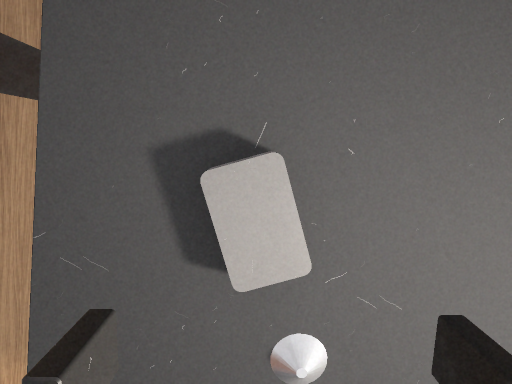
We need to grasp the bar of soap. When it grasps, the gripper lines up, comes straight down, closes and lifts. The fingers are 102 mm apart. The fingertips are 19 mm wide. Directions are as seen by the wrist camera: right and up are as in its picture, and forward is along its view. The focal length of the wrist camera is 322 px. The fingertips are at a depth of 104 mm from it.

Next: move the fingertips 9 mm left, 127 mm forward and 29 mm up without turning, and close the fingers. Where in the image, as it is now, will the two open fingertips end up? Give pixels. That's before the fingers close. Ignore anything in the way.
(182, 217) and (324, 221)

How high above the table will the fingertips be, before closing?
13 mm

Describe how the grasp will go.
It's held firmly, and lifts cleanly.

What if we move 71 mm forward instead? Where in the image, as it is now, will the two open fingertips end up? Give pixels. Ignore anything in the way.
(174, 279) and (362, 283)

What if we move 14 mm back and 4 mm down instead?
(96, 377) and (461, 381)

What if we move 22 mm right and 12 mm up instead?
(187, 301) and (501, 306)
